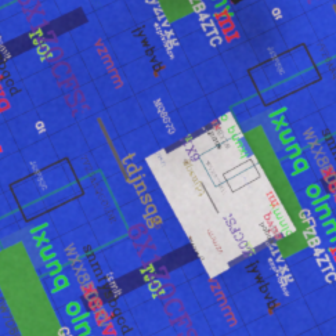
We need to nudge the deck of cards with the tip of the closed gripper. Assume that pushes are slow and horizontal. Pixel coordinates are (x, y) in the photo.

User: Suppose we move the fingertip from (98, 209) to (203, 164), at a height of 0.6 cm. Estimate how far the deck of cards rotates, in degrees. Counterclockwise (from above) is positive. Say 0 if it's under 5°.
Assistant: -27
